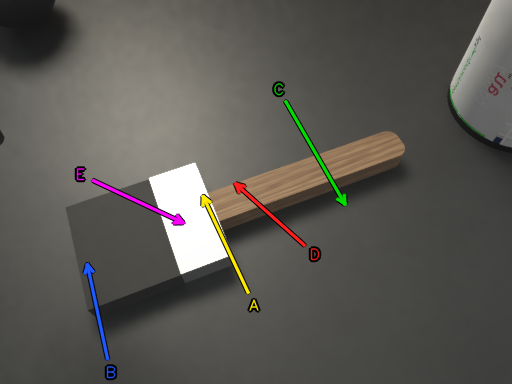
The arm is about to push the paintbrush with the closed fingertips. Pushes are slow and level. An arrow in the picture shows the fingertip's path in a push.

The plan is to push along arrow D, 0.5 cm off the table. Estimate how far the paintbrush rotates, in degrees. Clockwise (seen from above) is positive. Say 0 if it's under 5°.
-20
